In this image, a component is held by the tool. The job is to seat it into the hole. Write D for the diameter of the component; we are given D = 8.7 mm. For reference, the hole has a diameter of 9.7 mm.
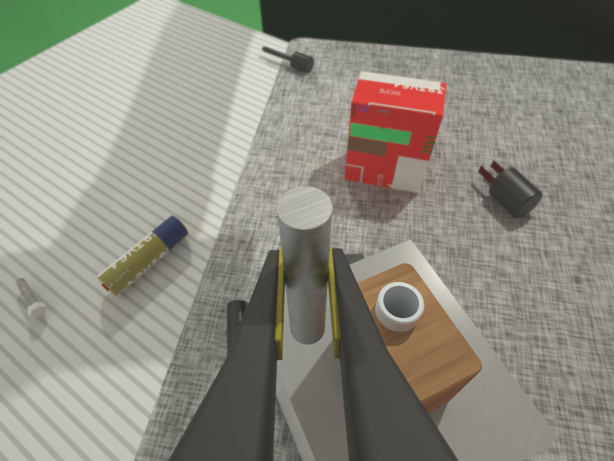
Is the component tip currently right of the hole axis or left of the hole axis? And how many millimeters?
22 mm left
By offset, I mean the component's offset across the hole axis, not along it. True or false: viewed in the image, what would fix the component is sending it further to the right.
True
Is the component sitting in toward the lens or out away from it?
in
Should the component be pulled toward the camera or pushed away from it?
pushed
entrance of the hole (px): (401, 301)
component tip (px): (307, 327)
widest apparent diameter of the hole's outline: 37 px
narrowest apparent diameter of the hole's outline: 31 px
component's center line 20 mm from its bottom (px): (306, 290)
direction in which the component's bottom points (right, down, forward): [0.01, 0.58, 0.81]
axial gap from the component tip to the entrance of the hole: 4 mm
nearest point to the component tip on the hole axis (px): (404, 294)
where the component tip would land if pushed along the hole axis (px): (307, 334)
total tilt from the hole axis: 0.1°
